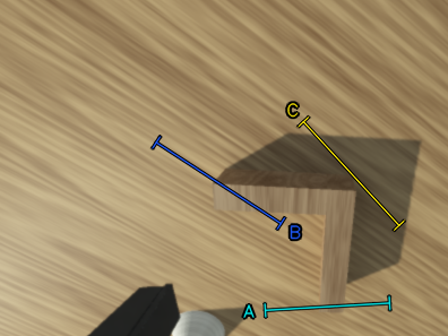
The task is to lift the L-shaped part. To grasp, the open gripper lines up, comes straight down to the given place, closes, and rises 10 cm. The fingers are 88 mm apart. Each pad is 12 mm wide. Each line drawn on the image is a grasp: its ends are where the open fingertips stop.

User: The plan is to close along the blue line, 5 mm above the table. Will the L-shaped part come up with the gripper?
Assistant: No
